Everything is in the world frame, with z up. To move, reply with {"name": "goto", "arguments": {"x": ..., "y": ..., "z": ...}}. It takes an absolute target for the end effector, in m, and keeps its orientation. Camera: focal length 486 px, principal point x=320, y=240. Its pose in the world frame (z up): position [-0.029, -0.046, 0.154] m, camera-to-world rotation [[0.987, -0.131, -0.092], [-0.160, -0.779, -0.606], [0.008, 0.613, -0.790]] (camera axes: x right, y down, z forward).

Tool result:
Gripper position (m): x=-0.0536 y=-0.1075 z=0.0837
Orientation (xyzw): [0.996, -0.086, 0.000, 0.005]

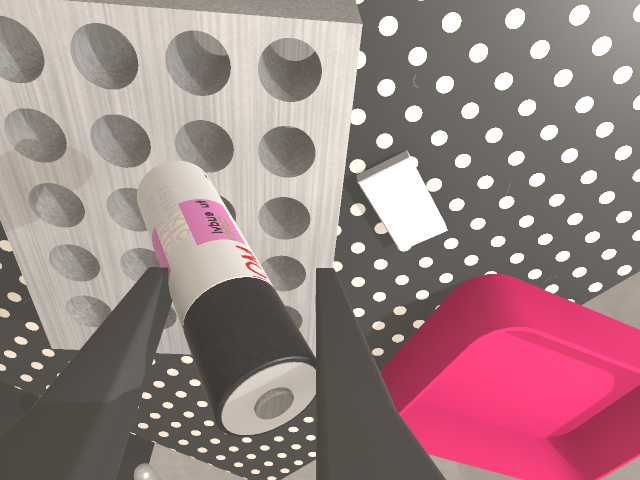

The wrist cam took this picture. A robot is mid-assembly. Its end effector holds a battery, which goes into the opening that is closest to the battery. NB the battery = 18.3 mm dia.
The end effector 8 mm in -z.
{"name": "goto", "arguments": {"x": -0.0536, "y": -0.1075, "z": 0.0757}}
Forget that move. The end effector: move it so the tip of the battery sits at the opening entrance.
{"name": "goto", "arguments": {"x": -0.0555, "y": -0.1148, "z": 0.0443}}
